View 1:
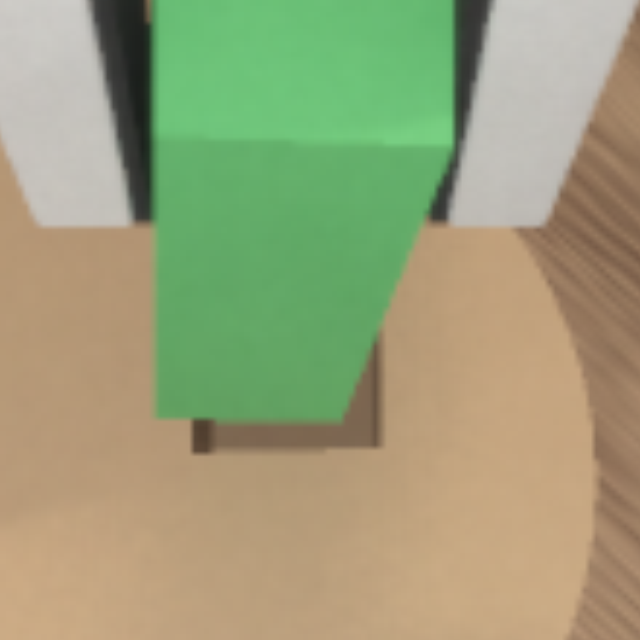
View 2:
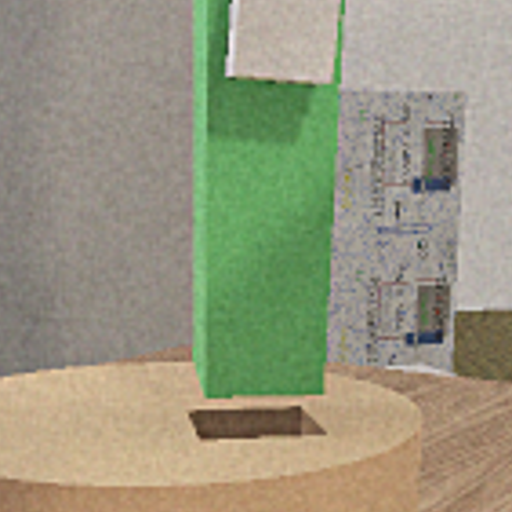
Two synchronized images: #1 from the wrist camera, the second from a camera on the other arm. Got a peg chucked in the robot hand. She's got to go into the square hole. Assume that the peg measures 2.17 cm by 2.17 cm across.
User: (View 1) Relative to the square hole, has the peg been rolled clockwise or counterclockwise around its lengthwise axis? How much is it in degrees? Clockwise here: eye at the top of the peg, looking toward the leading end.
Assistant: Clockwise, 0.9 deg
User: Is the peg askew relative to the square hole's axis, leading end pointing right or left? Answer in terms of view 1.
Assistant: Left
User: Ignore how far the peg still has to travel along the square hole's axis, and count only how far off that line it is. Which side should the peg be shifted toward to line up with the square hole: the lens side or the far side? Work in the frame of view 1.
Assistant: the lens side
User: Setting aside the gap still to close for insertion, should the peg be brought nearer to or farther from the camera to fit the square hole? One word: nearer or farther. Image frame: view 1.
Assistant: nearer
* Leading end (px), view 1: (247,325)
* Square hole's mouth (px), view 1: (285,352)
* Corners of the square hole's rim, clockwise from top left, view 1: (188,257), (379,251), (382,447), (192,452)
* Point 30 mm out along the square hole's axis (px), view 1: (275,265)
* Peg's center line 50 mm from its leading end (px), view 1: (279,138)
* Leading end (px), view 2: (255,378)
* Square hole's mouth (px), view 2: (254,422)
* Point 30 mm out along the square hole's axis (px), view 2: (253,257)
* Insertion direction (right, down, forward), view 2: [0.00, 0.96, 0.28]
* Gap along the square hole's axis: 7 mm
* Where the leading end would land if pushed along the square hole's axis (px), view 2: (255,417)
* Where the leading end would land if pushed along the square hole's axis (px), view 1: (251,344)
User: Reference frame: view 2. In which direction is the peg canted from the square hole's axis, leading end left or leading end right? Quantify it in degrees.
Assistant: Left, 1.4 deg
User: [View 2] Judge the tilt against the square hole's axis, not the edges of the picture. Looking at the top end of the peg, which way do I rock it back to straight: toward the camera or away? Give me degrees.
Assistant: Away from the camera, 6.2°
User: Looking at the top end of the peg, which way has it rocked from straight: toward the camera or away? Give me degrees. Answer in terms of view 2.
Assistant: Toward the camera, 6.2°
